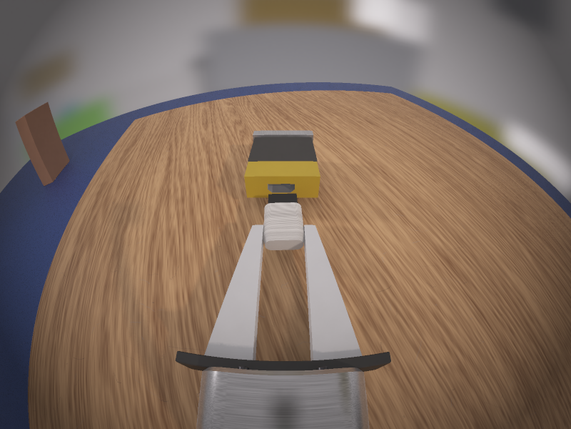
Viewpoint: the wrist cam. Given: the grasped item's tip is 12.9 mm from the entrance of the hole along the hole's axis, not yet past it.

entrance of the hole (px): [281, 188]
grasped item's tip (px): [282, 197]
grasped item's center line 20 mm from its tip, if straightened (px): [282, 213]
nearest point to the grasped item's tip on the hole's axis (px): [281, 197]
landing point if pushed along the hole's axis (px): [282, 188]
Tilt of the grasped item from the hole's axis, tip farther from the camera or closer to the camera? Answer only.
closer
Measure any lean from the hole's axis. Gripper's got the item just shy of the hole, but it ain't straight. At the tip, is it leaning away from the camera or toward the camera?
Toward
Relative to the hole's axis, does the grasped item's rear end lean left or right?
right
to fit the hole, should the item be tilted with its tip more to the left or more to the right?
right
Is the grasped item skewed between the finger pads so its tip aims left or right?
left
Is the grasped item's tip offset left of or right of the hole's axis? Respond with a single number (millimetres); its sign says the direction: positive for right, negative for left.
1.2
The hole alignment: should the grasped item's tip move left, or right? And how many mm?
1.2 mm left
